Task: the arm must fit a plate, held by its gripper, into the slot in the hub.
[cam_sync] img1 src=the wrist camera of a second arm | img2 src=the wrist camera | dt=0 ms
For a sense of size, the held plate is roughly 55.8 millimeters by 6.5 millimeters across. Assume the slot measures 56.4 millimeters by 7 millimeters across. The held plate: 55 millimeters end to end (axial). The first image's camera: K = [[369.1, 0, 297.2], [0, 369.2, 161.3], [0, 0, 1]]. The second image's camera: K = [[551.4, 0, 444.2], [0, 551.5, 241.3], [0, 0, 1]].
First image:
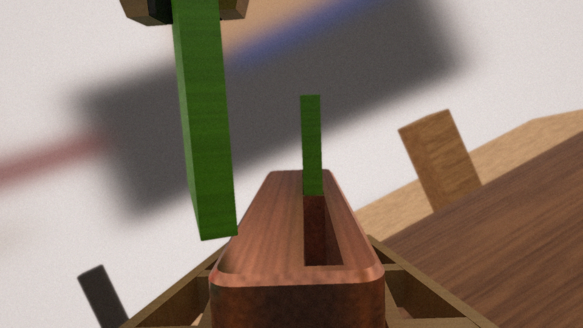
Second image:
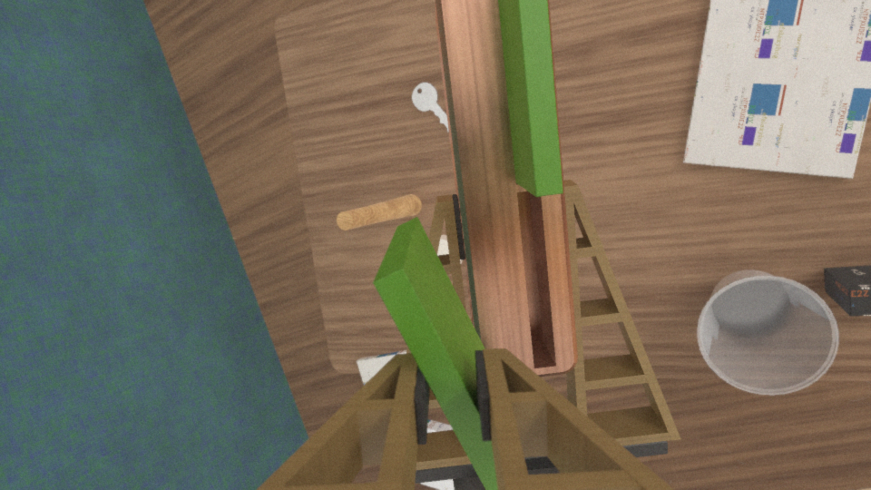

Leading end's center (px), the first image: [206, 202]
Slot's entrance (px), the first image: [317, 220]
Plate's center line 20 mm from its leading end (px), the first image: [198, 120]
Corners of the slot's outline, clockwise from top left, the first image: [302, 196], [324, 195], [343, 264], [303, 266]
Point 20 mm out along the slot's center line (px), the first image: [314, 140]
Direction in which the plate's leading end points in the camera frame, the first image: [0.06, 0.99, 0.15]
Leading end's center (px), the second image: [450, 304]
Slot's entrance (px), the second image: [537, 282]
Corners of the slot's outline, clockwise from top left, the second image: [516, 192], [540, 189], [556, 366], [534, 368]
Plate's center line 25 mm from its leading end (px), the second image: [451, 337]
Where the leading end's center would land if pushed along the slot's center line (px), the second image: [449, 298]
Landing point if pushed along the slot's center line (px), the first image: [207, 226]
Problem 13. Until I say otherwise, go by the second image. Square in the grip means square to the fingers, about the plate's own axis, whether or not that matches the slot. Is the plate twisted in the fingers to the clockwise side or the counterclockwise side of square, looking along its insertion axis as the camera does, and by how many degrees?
the counterclockwise side, 23 degrees
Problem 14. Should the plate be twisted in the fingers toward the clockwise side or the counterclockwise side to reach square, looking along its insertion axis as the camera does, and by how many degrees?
the clockwise side, 23 degrees
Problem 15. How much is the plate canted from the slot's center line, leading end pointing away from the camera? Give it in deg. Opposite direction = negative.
-1
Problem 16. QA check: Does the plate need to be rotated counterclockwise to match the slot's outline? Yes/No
No
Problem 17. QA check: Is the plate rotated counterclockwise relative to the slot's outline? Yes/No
Yes
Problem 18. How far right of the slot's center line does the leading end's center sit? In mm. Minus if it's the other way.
-26.9
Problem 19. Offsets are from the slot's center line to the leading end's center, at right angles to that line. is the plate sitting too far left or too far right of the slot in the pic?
too far left
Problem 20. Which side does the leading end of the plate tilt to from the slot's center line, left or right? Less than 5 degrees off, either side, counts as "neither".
neither
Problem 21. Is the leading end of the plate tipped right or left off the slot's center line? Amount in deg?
Right, 1 degree
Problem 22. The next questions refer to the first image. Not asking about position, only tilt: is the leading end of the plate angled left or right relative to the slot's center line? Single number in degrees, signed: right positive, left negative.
1
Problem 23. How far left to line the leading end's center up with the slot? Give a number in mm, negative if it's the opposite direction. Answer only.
-27.2
